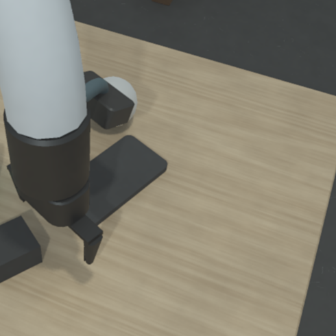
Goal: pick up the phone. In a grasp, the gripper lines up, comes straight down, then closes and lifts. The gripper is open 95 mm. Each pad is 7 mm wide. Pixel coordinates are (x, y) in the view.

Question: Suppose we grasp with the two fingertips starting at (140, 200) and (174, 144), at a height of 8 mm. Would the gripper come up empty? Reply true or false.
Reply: true
